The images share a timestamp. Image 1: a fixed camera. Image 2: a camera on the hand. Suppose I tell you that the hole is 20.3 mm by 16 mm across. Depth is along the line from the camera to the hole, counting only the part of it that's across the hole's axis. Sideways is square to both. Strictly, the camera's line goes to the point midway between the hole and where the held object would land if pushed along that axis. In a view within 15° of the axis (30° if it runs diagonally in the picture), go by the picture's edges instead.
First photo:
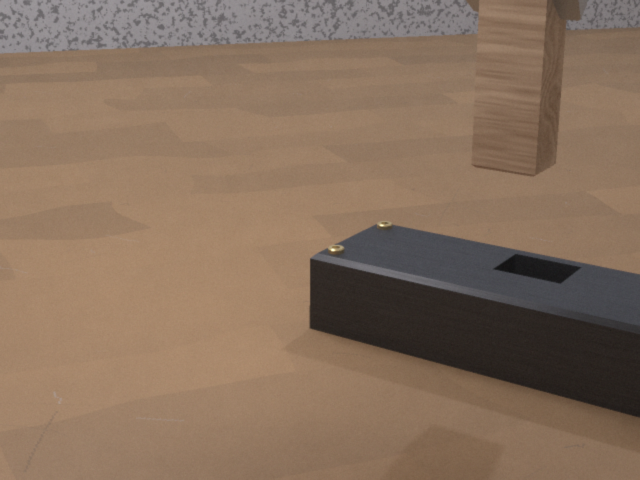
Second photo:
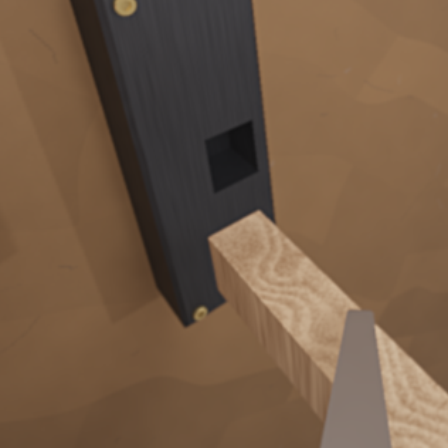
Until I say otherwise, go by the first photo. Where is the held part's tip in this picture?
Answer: (513, 167)
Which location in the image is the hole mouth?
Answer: (537, 268)
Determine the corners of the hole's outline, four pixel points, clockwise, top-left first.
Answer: (492, 269), (515, 253), (581, 267), (560, 283)
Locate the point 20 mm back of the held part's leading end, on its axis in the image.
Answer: (518, 90)
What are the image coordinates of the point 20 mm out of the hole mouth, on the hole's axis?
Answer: (542, 200)
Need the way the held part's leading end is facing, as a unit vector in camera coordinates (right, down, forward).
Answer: [0.00, 0.95, 0.33]
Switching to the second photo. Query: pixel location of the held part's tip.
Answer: (236, 248)
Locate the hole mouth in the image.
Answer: (233, 157)
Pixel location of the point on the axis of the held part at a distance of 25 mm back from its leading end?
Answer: (297, 316)
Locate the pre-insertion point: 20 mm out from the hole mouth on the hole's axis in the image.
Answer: (270, 190)
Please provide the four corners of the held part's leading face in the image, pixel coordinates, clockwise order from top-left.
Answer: (210, 236), (254, 212), (260, 258), (219, 283)
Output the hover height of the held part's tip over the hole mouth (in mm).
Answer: 33.3 mm
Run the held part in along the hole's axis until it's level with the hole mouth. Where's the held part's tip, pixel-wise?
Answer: (174, 180)
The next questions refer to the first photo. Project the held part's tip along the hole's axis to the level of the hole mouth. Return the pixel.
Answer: (505, 286)
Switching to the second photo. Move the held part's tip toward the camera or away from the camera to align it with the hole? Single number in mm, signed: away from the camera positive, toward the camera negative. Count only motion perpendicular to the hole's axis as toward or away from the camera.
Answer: 9.3
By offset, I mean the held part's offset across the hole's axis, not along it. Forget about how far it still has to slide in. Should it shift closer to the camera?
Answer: No
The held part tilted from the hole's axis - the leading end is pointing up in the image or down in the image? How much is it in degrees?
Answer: 0°
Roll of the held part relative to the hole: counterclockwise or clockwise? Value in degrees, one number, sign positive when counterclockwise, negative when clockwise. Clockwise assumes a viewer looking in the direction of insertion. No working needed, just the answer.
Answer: 0
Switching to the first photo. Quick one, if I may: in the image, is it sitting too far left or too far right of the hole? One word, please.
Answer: left
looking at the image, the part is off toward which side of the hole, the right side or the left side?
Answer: the left side
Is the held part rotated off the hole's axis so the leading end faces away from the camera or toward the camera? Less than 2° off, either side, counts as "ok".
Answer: ok
